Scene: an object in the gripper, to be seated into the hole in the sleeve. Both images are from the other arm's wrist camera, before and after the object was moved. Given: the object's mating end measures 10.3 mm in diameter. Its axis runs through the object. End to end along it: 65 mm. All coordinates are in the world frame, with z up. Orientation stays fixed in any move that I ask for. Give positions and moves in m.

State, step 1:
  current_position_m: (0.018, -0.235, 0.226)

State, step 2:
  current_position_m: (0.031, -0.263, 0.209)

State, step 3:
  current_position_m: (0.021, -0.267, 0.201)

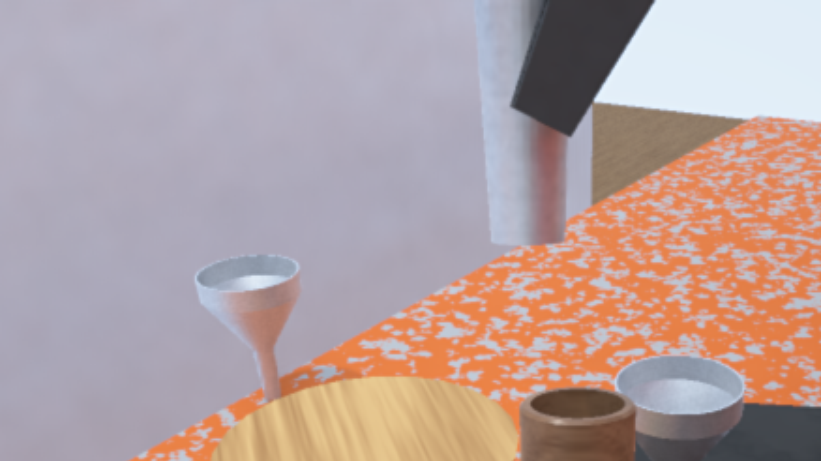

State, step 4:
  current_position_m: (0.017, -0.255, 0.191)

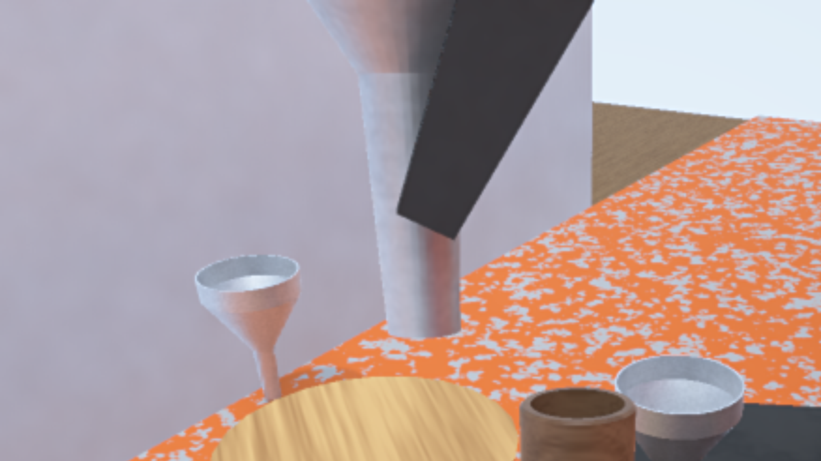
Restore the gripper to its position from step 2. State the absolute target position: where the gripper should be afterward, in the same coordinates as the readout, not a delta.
(0.031, -0.263, 0.209)
